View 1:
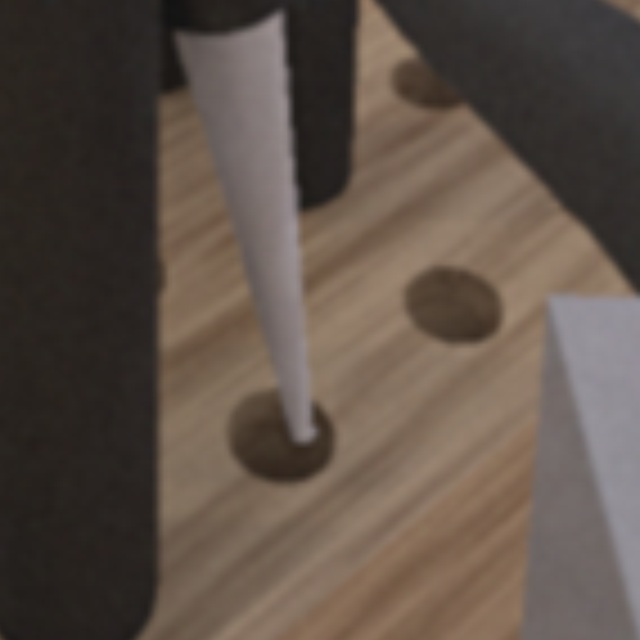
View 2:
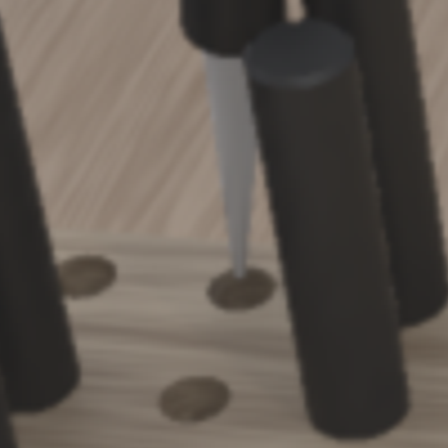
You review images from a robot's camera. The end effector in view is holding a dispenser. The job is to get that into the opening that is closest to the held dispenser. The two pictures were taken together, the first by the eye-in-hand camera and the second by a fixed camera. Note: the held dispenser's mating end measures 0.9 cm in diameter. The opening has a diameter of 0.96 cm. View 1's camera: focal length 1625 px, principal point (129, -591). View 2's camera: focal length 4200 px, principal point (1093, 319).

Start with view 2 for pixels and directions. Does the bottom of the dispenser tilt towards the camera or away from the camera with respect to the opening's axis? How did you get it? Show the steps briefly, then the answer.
Bottom at (239, 272)
30 mm back along its center line: (236, 117)
If it were straight, that would be at (207, 102)
The difference has a component of 17.3 px towards the camera
At about 4.54 px/mm, that's 17.3 / 4.54 = 3.8 mm
Its top leans asin(3.8 / 30) = 7° that way, so its bottom points away from the camera
Final answer: away

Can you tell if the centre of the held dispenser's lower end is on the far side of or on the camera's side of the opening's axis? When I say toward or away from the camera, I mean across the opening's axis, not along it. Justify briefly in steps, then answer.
View 2: bottom at (239, 272), opening at (241, 288)
View 1: bottom at (301, 432), opening at (280, 434)
Let g be the gap along the axis, d the offset away from view 2's camera, and s the offset to the right in view 2
s ≈ 0.1 mm
In view 2 it looks 2.3 mm out along the axis: 0.77 g + 0.64 d = 2.3
In view 1 it looks 1.8 mm across the axis (right is positive): 0.93 d - 0.38 s = 1.8
Solving: g = 1.3 mm, d = 2.0 mm
Final answer: far side

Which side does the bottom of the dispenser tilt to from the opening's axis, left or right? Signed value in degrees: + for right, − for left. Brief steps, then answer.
Bottom at (239, 272)
30 mm back along its center line: (236, 117)
If it were straight, that would be at (207, 102)
The difference has a component of 25.6 px right
At about 7.62 px/mm, that's 25.6 / 7.62 = 3.4 mm
Its top leans asin(3.4 / 30) = 7° that way, so its bottom points left
Final answer: -7
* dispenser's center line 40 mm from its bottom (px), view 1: (233, 52)
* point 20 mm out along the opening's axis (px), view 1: (286, 244)
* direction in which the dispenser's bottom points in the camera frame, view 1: [0.17, 0.94, 0.30]
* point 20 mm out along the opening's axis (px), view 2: (220, 177)
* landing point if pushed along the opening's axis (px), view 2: (240, 279)
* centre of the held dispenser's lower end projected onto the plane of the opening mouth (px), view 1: (301, 445)
